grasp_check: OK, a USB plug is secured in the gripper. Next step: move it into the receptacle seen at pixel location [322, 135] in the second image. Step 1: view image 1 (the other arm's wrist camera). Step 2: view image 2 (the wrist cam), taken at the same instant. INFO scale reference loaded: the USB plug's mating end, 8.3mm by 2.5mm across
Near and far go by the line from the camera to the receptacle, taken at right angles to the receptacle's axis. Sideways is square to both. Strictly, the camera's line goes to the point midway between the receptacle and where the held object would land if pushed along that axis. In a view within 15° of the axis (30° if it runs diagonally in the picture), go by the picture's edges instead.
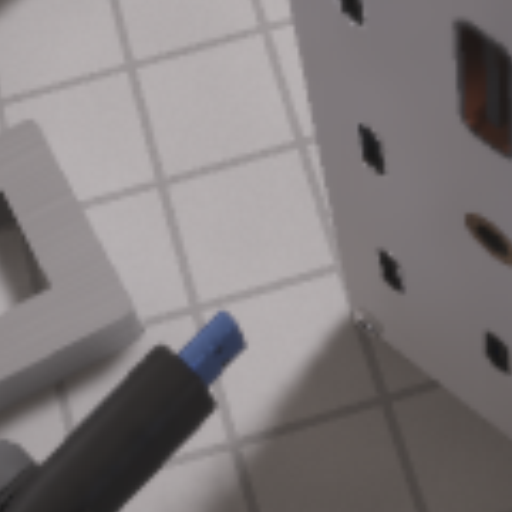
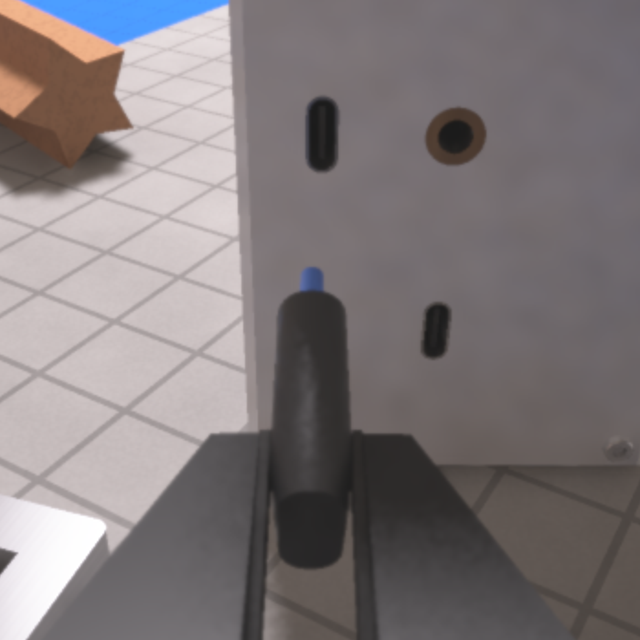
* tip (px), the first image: x=234, y=327
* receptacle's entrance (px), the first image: x=372, y=150
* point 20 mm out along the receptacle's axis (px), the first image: x=238, y=282
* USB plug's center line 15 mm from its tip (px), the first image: x=136, y=429
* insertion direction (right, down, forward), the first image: [0.64, -0.63, 0.45]
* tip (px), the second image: x=312, y=297
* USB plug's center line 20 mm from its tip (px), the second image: x=311, y=421
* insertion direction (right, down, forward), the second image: [-0.01, -0.59, 0.81]
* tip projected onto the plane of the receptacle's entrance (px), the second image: x=312, y=209
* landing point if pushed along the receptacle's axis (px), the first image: x=371, y=189

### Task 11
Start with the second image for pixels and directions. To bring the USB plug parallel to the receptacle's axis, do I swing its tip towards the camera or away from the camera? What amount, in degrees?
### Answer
3.1° away

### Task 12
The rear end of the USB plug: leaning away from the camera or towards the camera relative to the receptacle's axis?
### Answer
away

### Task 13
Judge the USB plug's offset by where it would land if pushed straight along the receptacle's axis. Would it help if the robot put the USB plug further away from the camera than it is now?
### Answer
No

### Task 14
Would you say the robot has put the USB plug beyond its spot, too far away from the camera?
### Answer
Yes
